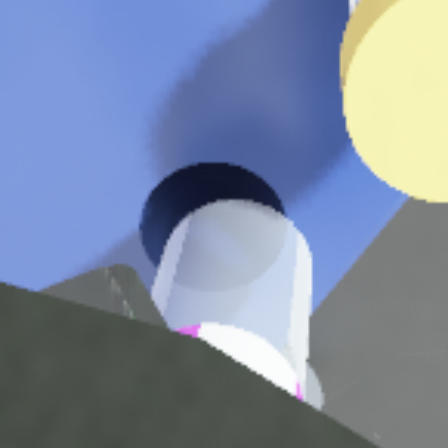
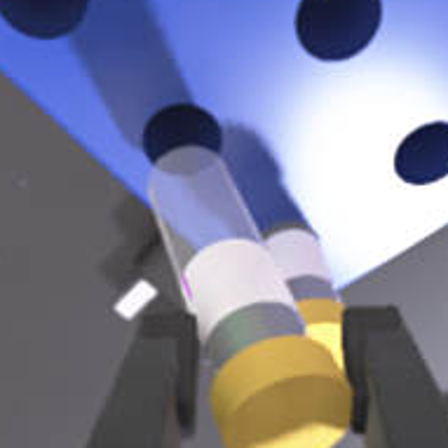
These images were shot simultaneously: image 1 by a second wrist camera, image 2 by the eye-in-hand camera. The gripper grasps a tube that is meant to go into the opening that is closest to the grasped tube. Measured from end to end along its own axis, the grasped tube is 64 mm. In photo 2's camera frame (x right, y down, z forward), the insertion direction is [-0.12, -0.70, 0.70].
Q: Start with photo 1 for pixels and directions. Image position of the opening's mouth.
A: [212, 228]

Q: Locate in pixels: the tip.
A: [237, 267]

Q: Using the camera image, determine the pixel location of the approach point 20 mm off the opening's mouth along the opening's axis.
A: [208, 325]

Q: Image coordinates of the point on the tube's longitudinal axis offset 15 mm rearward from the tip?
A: [226, 327]

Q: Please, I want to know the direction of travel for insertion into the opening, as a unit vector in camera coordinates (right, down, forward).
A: [0.07, -0.63, 0.77]

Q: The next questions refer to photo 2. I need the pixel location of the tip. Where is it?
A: [186, 181]

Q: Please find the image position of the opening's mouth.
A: [182, 141]

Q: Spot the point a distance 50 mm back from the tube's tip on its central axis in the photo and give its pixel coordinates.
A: [261, 354]

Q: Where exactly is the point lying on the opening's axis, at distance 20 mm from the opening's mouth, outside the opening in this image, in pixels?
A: [190, 196]

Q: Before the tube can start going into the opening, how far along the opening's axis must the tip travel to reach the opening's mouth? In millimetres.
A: 10.2 mm

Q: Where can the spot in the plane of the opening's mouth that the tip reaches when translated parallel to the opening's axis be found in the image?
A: [183, 154]

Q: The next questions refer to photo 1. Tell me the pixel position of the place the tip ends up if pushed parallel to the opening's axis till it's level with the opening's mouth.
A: [238, 221]

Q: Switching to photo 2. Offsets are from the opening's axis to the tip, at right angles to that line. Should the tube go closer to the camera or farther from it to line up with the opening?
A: Closer

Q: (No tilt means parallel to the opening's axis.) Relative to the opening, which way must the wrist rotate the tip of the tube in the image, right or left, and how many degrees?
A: Right, 9 degrees

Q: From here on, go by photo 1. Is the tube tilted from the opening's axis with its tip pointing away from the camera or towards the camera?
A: away

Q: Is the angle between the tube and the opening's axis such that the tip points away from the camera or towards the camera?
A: away

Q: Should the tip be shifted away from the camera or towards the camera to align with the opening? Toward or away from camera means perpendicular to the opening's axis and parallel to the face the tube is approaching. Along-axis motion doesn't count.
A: away
